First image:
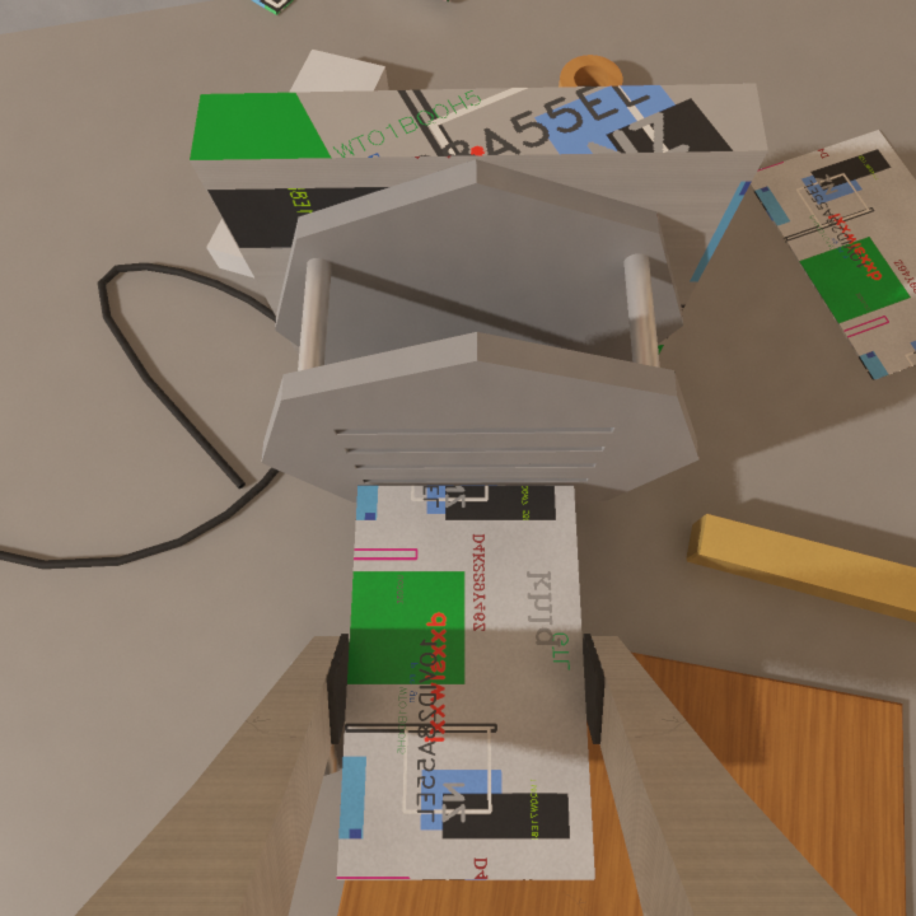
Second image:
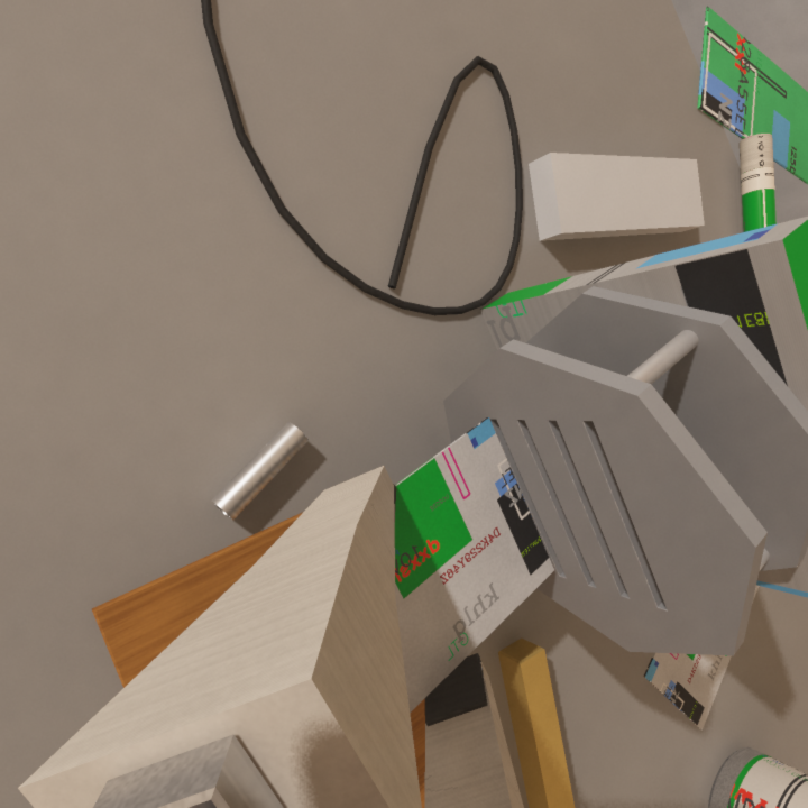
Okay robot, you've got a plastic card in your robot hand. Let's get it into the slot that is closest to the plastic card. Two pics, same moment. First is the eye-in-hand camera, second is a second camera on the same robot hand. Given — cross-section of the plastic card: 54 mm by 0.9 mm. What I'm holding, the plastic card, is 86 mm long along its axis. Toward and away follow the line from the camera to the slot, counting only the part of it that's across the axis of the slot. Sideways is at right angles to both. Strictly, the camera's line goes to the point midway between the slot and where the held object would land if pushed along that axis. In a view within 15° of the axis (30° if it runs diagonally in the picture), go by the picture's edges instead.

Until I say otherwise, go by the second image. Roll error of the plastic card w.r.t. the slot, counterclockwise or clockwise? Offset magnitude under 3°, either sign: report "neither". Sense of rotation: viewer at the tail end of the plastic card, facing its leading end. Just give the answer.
neither
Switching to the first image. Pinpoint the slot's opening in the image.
(475, 480)
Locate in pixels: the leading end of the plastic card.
(465, 485)
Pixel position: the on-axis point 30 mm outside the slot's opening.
(475, 602)
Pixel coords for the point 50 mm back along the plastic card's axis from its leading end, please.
(465, 697)
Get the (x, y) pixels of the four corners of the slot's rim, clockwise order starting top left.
(363, 479), (588, 478), (586, 481), (364, 483)
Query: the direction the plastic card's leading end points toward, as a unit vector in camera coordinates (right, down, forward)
[0.00, -0.95, 0.32]
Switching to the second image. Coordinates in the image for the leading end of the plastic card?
(522, 496)
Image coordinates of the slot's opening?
(529, 501)
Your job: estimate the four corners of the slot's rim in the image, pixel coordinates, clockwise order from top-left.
(489, 419), (496, 419), (566, 578), (559, 575)
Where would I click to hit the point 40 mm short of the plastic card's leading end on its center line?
(423, 581)
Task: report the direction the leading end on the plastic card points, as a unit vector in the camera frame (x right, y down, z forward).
[0.74, -0.49, 0.46]
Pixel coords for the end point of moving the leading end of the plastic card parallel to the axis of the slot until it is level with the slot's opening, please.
(524, 494)
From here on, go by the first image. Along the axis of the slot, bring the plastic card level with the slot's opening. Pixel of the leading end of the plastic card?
(465, 481)
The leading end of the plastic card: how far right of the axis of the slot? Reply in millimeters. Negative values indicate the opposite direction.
-2
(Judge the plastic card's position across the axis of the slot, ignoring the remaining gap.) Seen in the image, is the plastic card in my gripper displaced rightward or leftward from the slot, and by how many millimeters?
Leftward, 2 mm
